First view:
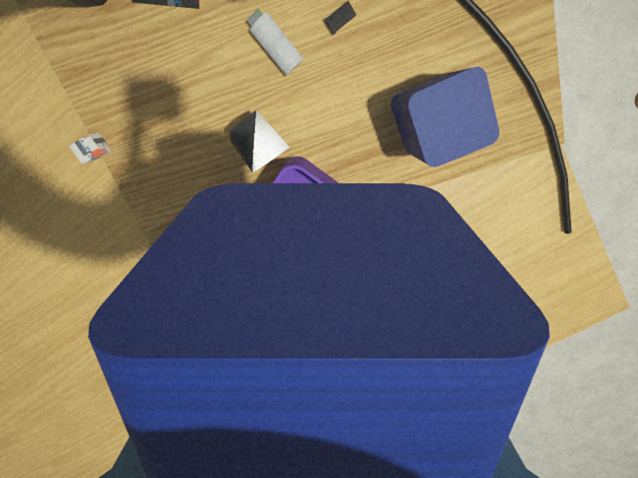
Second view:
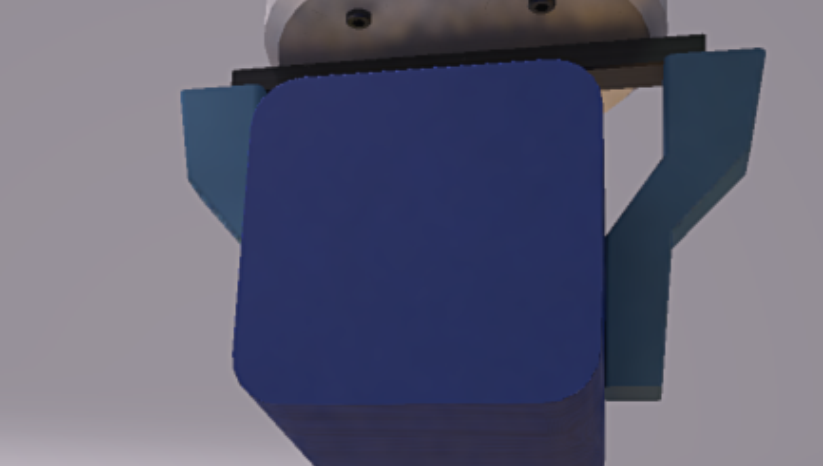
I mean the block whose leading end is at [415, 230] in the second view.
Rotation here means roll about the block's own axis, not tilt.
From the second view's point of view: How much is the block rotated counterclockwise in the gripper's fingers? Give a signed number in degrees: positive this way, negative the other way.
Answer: 0
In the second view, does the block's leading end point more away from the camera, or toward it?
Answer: Toward
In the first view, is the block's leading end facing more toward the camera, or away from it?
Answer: Toward
